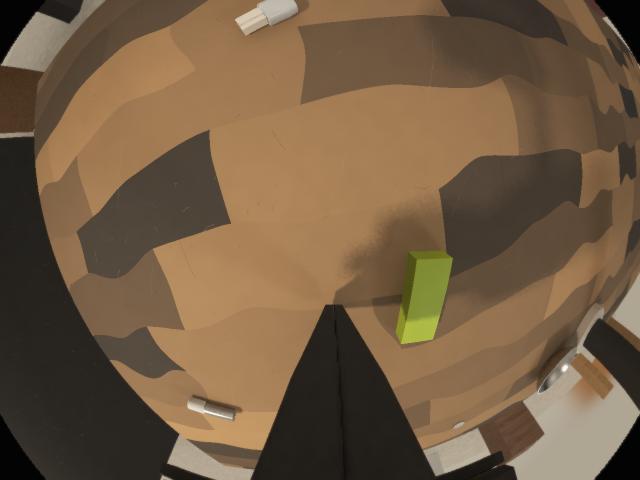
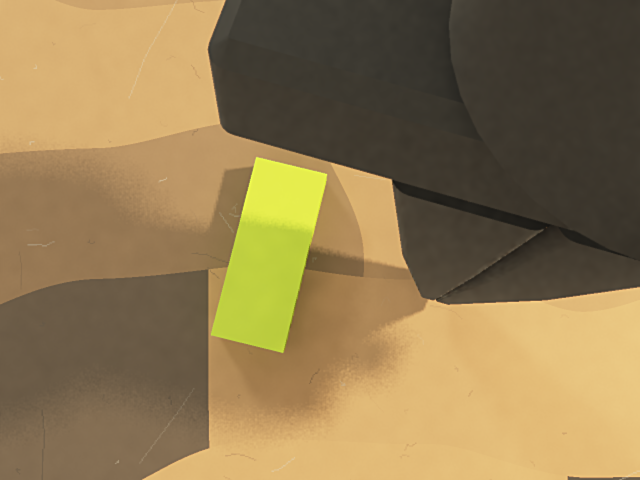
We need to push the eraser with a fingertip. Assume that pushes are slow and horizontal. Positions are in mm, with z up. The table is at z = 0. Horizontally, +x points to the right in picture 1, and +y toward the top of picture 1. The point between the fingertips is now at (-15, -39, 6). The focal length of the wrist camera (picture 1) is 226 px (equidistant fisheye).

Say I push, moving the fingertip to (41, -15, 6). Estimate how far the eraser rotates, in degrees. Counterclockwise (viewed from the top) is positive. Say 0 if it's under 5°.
-32

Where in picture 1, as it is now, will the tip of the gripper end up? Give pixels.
(429, 269)

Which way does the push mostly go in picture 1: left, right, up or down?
right

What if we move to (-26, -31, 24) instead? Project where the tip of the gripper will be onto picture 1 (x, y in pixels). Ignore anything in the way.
(314, 315)

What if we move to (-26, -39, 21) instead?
(314, 324)

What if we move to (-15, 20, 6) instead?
(335, 207)

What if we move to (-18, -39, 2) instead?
(327, 305)
